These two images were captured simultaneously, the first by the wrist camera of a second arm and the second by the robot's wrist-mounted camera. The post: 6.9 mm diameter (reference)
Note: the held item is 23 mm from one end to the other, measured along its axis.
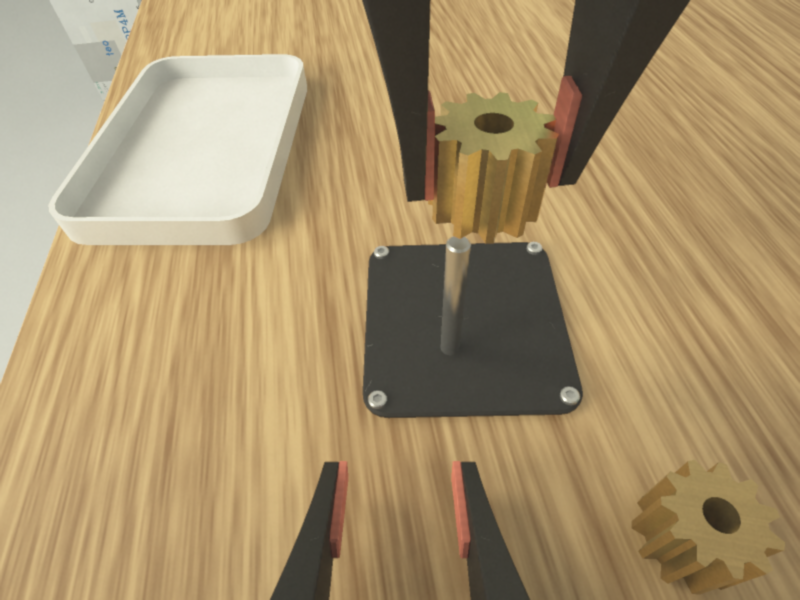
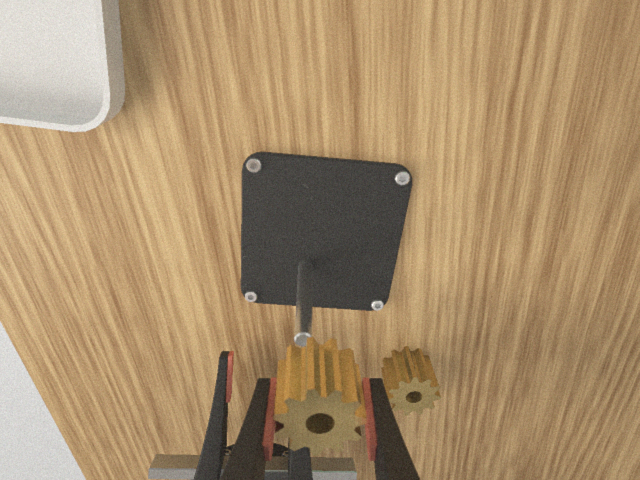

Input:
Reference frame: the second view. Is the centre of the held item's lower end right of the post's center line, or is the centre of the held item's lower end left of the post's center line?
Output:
right
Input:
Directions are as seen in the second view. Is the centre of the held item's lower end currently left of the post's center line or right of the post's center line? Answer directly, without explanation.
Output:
right
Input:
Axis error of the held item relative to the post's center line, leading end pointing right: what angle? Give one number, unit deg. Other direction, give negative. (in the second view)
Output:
-1
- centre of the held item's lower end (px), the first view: [483, 205]
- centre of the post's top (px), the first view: [458, 242]
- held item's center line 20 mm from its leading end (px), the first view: [492, 136]
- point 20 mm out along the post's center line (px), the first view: [463, 185]
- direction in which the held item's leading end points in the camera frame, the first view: [0.02, 0.65, 0.76]
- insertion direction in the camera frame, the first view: [0.03, 0.62, 0.78]
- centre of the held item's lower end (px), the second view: [318, 368]
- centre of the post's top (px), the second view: [303, 340]
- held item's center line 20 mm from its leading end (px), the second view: [319, 414]
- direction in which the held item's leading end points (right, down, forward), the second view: [-0.03, -0.44, 0.90]
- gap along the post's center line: 13.5 mm
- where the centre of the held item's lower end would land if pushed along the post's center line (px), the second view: [317, 342]
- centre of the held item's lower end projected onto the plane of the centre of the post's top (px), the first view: [478, 242]
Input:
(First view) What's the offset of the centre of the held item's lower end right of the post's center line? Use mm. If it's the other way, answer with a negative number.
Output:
+5.5
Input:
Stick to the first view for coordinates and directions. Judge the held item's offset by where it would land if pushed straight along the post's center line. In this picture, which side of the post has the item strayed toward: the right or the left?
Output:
It has strayed toward the right.
